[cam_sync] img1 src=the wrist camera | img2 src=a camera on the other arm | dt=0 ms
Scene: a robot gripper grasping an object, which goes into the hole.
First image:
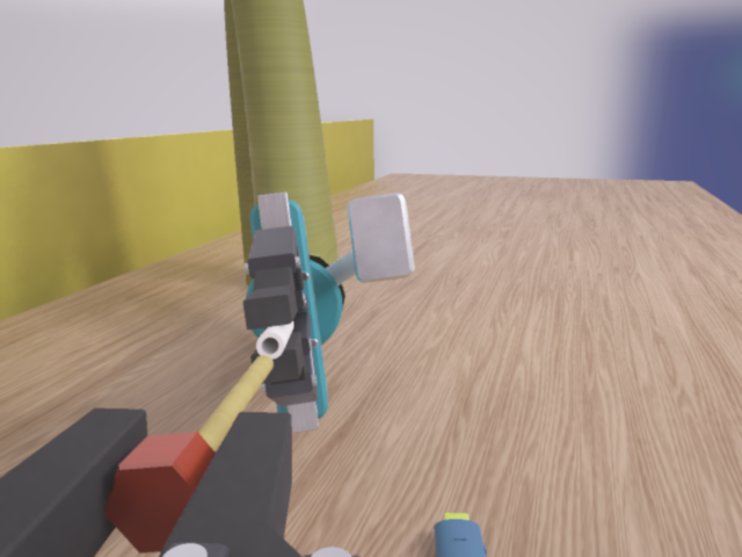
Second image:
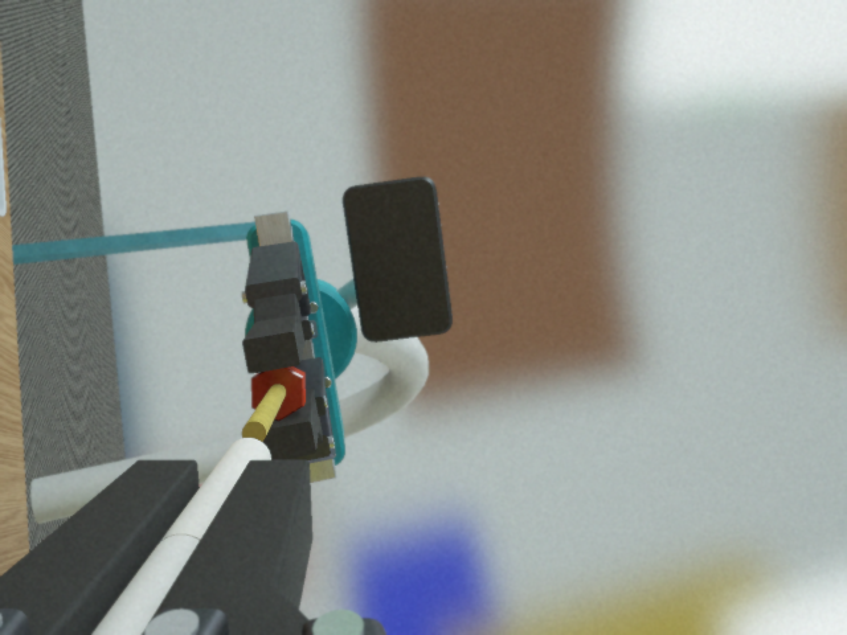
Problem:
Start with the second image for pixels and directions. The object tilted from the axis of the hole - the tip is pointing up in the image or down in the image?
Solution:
up

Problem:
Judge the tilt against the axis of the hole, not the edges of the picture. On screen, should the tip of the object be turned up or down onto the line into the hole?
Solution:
down

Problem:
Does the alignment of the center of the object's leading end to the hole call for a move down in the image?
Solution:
no

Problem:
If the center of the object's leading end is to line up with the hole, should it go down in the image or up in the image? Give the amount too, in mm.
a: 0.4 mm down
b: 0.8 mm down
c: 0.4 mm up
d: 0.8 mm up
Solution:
d

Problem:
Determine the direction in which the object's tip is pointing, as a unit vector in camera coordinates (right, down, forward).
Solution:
[0.14, 0.04, -0.99]

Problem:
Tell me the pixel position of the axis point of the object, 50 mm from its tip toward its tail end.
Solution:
(276, 394)

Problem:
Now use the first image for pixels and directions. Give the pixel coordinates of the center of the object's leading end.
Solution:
(264, 363)

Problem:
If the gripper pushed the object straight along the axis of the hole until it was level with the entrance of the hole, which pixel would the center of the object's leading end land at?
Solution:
(269, 355)

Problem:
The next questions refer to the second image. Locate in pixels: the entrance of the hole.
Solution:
(249, 458)

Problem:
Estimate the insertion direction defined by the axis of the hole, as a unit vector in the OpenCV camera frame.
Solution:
[0.00, 0.22, -0.98]

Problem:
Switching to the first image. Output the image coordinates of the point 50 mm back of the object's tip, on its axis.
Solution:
(192, 460)

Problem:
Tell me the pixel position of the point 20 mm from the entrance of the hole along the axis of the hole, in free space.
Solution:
(262, 357)

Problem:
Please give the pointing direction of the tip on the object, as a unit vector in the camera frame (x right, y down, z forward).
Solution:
[0.07, -0.20, 0.98]

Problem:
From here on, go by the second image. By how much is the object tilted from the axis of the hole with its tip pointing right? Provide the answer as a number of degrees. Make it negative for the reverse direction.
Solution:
8.2

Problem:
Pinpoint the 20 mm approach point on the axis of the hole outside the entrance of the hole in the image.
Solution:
(274, 418)

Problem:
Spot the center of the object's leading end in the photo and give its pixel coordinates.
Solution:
(253, 433)

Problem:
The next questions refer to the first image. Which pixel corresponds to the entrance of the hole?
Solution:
(270, 345)

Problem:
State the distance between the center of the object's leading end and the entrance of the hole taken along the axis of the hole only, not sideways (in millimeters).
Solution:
13.6 mm

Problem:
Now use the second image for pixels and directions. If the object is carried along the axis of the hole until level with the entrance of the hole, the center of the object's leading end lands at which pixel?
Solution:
(234, 462)

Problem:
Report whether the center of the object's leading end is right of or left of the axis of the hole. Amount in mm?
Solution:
left, 2.8 mm

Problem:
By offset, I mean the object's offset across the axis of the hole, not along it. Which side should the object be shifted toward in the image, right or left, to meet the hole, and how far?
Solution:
Right, 2.8 mm

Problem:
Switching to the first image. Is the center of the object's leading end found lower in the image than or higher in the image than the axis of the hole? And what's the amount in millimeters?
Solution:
lower, 2.9 mm

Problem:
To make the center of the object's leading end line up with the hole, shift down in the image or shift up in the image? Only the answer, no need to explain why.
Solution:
up

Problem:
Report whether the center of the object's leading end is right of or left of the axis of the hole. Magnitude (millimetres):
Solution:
left, 0.4 mm
